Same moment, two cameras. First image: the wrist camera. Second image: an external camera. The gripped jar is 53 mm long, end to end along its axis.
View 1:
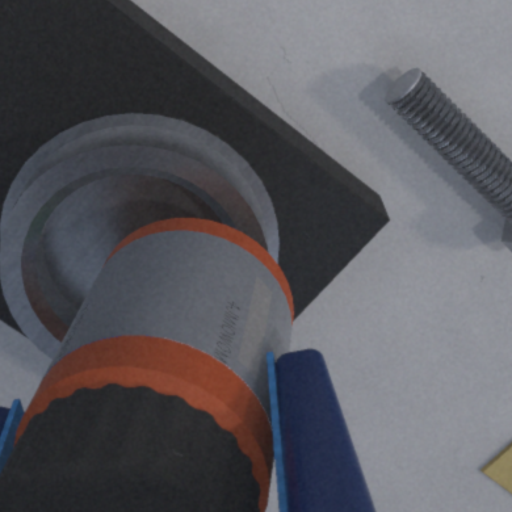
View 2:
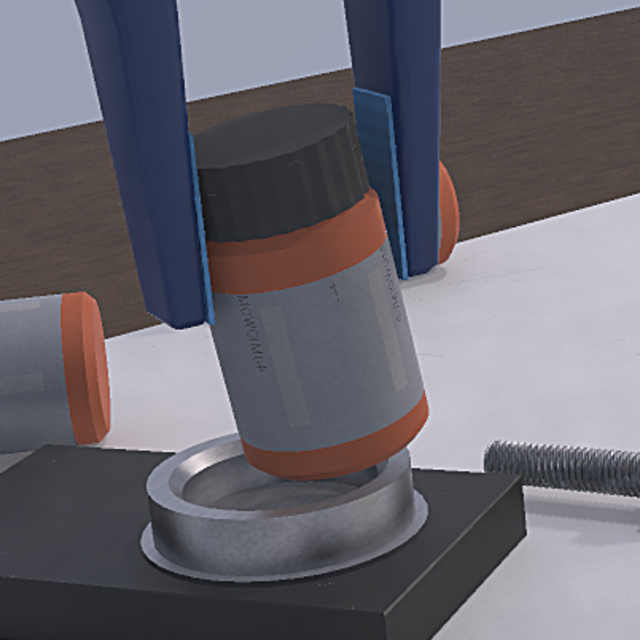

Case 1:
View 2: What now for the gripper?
Swing the gripped jar's back end 8° right and 4° farther from the camera, pivoting on its leading end. Move the gripped jar 10.3 mm left and 1.0 mm farther from the camera. Then slide it straight in.
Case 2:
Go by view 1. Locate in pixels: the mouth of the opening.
(134, 272)
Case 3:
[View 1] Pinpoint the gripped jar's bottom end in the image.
(196, 300)
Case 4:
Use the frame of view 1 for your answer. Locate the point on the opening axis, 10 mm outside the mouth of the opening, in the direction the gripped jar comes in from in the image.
(128, 303)
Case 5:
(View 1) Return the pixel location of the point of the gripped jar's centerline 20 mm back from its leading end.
(171, 377)
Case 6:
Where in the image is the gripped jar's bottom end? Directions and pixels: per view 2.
(339, 441)
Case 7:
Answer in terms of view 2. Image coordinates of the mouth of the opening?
(278, 468)
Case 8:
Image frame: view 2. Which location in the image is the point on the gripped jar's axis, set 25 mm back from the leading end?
(303, 300)
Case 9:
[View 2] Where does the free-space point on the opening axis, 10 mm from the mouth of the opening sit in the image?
(272, 410)
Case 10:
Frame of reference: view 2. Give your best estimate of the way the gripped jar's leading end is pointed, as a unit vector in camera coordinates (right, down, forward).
[0.22, 0.93, 0.30]
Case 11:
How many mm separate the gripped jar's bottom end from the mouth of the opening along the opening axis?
3.8 mm
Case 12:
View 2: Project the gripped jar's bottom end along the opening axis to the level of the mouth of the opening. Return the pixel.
(341, 463)
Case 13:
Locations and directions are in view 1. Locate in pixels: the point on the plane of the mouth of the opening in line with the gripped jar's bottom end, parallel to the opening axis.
(197, 288)
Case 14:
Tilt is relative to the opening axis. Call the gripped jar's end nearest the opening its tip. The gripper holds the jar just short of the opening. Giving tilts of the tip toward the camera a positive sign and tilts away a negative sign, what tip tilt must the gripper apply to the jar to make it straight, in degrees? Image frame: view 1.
-4°
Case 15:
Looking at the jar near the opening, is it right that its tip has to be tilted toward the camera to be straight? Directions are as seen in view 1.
No
